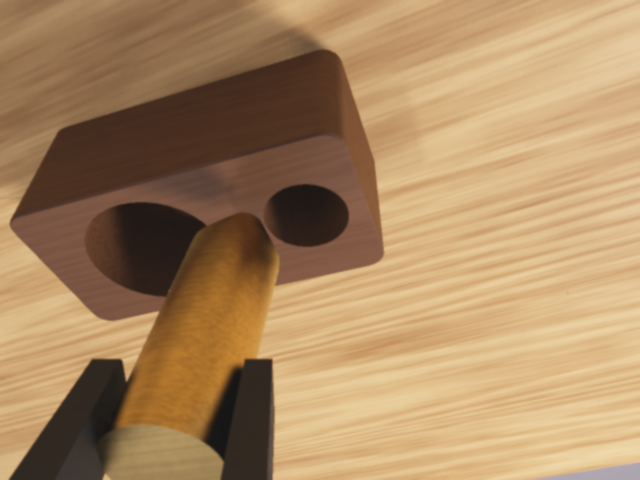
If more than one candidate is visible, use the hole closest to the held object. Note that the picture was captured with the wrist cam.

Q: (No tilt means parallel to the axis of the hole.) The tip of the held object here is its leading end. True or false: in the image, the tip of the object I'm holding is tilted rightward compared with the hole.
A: True
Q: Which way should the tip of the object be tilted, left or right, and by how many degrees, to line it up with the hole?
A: Left, 6.4 degrees
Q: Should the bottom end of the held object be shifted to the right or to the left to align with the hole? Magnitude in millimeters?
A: right, 21 mm
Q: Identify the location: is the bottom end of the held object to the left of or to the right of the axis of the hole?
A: left
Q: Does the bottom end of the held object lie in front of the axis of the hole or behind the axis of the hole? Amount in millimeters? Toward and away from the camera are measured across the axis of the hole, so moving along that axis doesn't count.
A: in front, 3 mm
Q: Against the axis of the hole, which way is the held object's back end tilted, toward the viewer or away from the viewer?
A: toward
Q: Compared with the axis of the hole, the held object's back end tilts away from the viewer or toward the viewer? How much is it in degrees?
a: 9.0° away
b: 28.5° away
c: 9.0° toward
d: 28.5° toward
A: c
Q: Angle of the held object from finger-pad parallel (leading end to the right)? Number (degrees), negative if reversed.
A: 5.4
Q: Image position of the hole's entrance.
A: (306, 217)
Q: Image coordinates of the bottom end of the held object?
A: (245, 228)
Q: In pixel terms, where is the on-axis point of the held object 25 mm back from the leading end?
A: (229, 274)
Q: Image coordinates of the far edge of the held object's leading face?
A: (244, 243)
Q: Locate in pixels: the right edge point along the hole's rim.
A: (348, 220)
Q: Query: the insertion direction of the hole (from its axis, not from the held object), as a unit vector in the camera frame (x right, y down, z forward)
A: [0.00, -0.71, 0.70]
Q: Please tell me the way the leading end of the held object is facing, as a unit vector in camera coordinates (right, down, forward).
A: [0.09, -0.58, 0.81]
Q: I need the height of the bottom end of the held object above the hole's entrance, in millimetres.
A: 11 mm
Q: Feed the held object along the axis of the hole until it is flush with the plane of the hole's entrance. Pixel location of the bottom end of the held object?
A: (248, 206)
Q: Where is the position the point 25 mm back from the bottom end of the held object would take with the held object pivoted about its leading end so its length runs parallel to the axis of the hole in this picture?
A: (238, 284)
